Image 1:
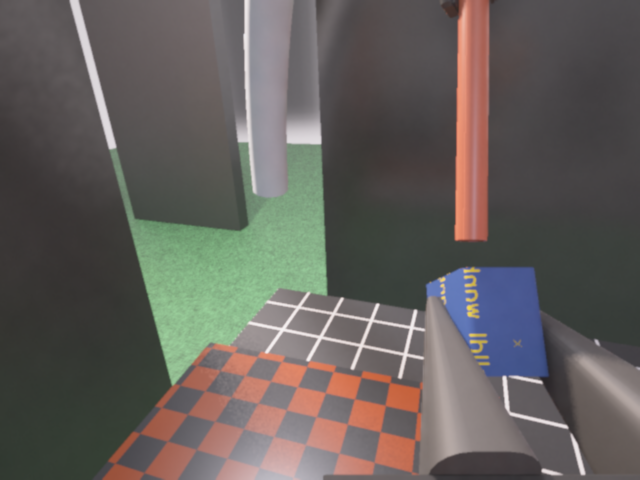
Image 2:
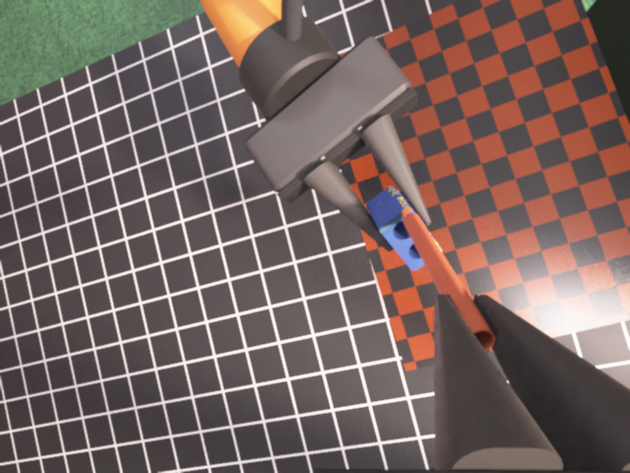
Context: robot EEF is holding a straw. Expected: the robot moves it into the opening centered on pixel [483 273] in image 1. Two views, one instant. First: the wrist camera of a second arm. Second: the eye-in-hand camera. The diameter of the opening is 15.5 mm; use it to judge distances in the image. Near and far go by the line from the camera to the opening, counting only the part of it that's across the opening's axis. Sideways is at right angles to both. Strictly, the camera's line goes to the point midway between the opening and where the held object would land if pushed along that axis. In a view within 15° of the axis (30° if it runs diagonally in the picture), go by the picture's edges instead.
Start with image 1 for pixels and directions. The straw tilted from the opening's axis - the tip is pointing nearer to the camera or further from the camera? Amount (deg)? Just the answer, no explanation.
further, 8 degrees

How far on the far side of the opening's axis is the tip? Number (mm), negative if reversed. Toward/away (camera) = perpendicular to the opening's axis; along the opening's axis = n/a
-12.9

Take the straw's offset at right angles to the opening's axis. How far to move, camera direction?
12.9 mm away from the camera.

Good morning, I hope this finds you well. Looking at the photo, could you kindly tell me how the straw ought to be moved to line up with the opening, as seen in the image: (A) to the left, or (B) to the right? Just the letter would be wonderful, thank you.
B

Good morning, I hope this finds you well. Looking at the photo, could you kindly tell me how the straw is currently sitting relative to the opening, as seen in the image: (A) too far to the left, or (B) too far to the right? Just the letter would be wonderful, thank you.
A

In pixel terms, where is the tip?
(471, 240)

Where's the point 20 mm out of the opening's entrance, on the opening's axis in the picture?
(477, 222)

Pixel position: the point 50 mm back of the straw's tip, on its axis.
(472, 104)

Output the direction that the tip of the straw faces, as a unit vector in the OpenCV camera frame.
[-0.04, 1.00, -0.08]

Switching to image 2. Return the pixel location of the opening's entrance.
(404, 230)

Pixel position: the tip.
(411, 220)

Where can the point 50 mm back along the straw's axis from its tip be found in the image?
(433, 259)

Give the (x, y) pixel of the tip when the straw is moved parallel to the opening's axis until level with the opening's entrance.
(405, 212)

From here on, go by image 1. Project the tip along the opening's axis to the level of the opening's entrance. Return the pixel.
(473, 268)
